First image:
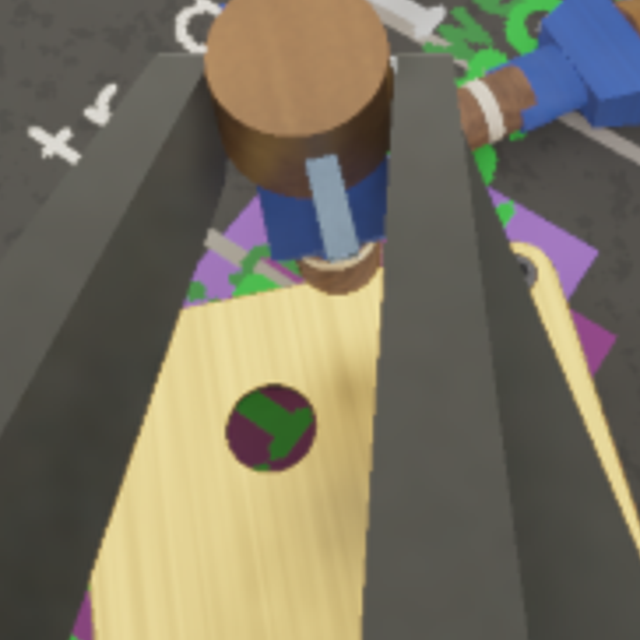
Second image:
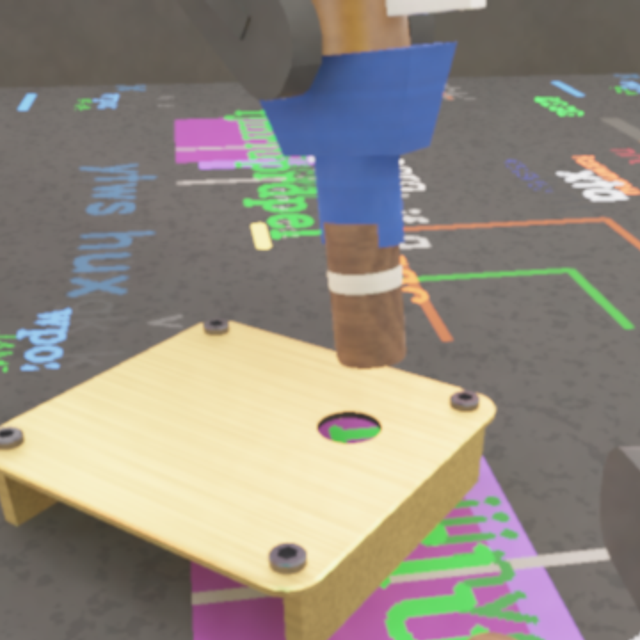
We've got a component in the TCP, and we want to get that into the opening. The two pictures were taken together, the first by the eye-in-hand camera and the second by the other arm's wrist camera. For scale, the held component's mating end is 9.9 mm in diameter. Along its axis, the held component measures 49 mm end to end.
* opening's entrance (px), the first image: (271, 427)
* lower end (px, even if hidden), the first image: (339, 254)
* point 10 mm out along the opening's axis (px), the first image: (263, 400)
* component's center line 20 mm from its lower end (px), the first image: (326, 192)
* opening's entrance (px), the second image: (349, 427)
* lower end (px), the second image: (371, 358)
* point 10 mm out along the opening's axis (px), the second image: (349, 374)
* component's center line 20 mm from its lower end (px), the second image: (360, 212)
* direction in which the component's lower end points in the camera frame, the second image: [0.08, 0.87, 0.48]
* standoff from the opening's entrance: 20.5 mm
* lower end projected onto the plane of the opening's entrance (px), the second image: (369, 478)
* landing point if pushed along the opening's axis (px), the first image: (345, 325)
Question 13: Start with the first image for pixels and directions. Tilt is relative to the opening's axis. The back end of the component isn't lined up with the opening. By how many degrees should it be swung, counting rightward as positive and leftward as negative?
+3°
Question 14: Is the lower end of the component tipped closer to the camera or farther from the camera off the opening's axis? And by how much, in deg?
8° farther
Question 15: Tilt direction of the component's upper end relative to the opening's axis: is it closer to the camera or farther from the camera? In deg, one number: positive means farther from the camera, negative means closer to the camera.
-8
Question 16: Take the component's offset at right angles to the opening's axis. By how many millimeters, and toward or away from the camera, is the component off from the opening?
11.4 mm away from the camera.
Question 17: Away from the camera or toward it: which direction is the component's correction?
Toward the camera.
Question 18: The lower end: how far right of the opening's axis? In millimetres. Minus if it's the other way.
11.2
